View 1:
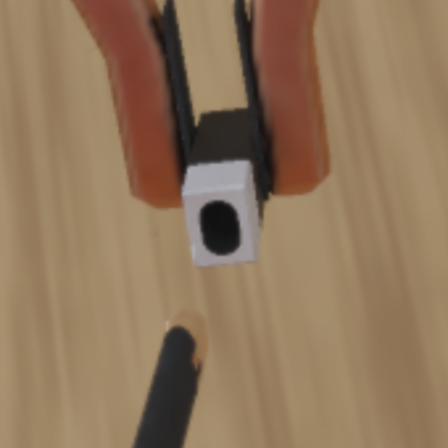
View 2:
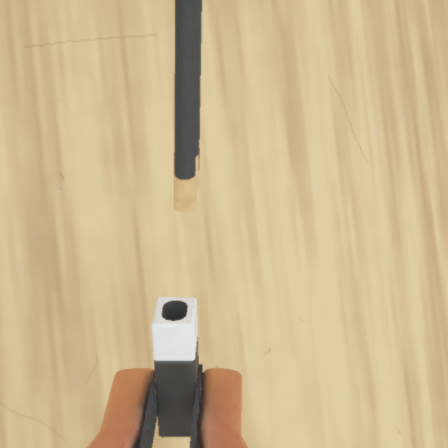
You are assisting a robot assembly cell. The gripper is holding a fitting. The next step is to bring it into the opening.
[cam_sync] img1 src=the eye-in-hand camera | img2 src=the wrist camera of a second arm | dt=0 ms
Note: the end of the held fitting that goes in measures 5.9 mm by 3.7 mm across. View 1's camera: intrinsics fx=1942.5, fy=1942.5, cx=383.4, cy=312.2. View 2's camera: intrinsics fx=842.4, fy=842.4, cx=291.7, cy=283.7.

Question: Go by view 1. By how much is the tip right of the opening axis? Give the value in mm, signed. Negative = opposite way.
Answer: -1.2

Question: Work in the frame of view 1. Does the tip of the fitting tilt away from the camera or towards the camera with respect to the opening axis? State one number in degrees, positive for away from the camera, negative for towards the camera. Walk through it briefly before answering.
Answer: If it were straight, the fitting would be seen about 27° from end-on
It's seen about 28° from end-on
Its back end leans 28 - 27 = 1° away from the camera, so its tip points towards the camera
Answer: -1

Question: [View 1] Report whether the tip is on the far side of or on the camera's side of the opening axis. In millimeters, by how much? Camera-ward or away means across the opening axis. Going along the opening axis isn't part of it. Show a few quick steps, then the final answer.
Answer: View 1: tip at (189, 333), opening at (220, 228)
View 2: tip at (186, 204), opening at (174, 310)
Let g be the gap along the axis, d the offset away from view 1's camera, and s the offset to the right in view 1
s ≈ -1.2 mm
In view 1 it looks 10.5 mm out along the axis: 0.41 g + 0.91 d + 0.01 s = 10.5
In view 2 it looks 16.5 mm out along the axis: 0.84 g + 0.49 d + 0.22 s = 16.5
Solving: g = 17.9 mm, d = 3.5 mm
Answer: Far side, 3.5 mm

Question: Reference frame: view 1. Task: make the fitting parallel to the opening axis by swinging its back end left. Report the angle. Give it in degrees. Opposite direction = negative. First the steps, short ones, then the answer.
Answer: Tip at (189, 333)
20 mm back along its center line: (160, 440)
If it were straight, that would be at (169, 438)
The difference has a component of 9.0 px left
At about 11.6 px/mm, that's 9.0 / 11.6 = 0.8 mm
Its back end leans asin(0.8 / 20) = 2° that way, so its tip points right
Answer: -2
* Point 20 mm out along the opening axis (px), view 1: (205, 313)
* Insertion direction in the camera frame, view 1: [-0.01, -0.44, 0.90]
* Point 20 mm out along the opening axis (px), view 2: (169, 199)
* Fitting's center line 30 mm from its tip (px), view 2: (188, 9)
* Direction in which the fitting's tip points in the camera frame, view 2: [-0.07, 0.86, 0.50]
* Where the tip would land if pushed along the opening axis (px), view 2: (189, 300)
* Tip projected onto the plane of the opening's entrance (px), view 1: (203, 257)

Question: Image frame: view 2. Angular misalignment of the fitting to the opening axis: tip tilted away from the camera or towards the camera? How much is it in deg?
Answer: 0°

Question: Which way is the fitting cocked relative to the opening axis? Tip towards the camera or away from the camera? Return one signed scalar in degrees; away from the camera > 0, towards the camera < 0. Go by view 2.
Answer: 0

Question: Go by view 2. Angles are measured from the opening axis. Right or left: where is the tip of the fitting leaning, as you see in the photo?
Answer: left

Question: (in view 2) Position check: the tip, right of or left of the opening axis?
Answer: Right

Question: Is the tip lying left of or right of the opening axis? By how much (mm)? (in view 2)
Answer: Right, 2.5 mm

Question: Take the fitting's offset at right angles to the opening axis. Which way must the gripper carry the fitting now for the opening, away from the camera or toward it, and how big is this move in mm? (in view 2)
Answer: Toward the camera, 2.8 mm.

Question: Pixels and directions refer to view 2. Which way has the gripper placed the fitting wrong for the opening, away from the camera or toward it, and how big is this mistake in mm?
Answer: Away from the camera, 2.8 mm.
